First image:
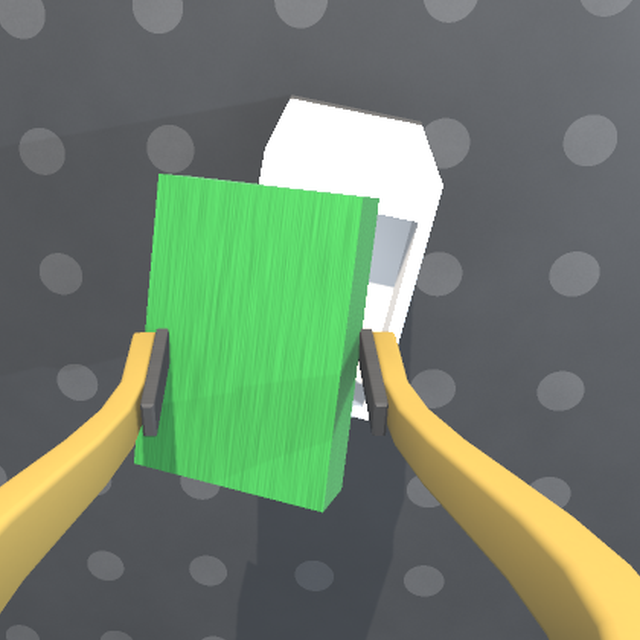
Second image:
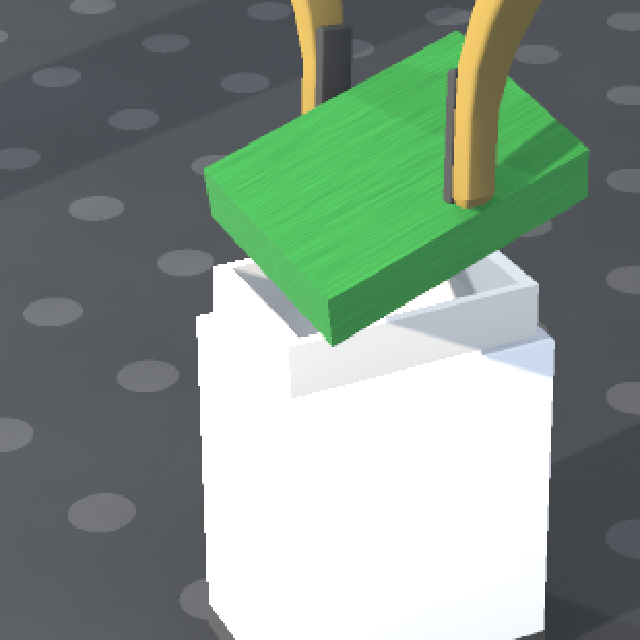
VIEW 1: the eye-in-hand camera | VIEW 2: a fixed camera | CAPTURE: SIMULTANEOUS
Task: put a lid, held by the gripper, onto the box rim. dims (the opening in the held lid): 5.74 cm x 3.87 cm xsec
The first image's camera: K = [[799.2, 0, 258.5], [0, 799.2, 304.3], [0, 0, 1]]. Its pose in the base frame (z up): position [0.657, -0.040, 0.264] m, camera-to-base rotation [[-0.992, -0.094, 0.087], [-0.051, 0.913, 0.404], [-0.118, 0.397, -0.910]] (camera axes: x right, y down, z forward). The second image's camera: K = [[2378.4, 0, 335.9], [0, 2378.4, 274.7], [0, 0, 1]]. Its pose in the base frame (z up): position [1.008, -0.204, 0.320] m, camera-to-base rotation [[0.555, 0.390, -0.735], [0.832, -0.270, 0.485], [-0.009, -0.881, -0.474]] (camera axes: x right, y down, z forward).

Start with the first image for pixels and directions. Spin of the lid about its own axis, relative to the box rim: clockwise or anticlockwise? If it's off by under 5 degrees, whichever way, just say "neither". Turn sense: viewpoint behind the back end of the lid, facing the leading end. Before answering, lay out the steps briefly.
Across its leading end, its midline runs from (249, 466) to (280, 186)
Matched to the box rim, that would run from (232, 460) to (299, 190)
So it's rolled about 8° anticlockwise
=> anticlockwise
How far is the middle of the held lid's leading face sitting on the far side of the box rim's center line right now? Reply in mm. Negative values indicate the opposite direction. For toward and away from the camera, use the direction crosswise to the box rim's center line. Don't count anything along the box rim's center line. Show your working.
The first image: leading end at (264, 330), box rim at (323, 305)
The second image: leading end at (399, 207), box rim at (374, 275)
Let g be the gap along the axis, d the offset away from the first image's camera, and s the offset to the right in the first image
s ≈ -11.9 mm
In the first image it looks 6.6 mm out along the axis: 0.4 g + 0.91 d + 0.07 s = 6.6
In the second image it looks 13.2 mm out along the axis: 0.88 g + 0.23 d + 0.41 s = 13.2
Solving: g = 20.8 mm, d = -1.0 mm
=> -1.0
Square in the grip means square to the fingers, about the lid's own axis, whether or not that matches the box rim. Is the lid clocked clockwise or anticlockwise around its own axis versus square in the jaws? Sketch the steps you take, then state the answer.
Across its leading end, its midline runs from (249, 466) to (280, 186)
Square in the fingers, that would run from (265, 469) to (264, 185)
So it's rolled about 7° clockwise
=> clockwise
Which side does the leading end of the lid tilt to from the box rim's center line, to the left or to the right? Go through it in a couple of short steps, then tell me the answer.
Leading end at (264, 330)
10 mm back along its center line: (246, 337)
If it were straight, that would be at (259, 351)
The difference has a component of 14.6 px to the left
At about 5.02 px/mm, that's 14.6 / 5.02 = 2.9 mm
Its back end leans asin(2.9 / 10) = 17° that way, so its leading end points to the right
=> right
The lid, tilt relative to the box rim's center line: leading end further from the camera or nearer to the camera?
further
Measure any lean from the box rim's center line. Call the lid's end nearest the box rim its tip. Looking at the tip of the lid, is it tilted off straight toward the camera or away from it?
Away
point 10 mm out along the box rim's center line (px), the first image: (321, 323)
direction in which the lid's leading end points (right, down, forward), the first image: [0.36, -0.11, 0.92]
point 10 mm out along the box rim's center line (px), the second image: (374, 231)
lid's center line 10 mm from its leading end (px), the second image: (396, 172)
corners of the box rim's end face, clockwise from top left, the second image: (212, 267), (450, 210), (538, 284), (289, 347)
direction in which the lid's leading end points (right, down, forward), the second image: [0.07, 0.65, 0.76]
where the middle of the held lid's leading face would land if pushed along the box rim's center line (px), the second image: (398, 301)
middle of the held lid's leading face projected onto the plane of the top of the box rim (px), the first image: (274, 292)
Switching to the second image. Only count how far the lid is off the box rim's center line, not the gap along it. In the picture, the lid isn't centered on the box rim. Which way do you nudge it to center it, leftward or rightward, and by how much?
Leftward, 5.0 mm
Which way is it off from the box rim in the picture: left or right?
Right
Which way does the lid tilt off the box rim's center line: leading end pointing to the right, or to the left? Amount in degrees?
3 degrees right
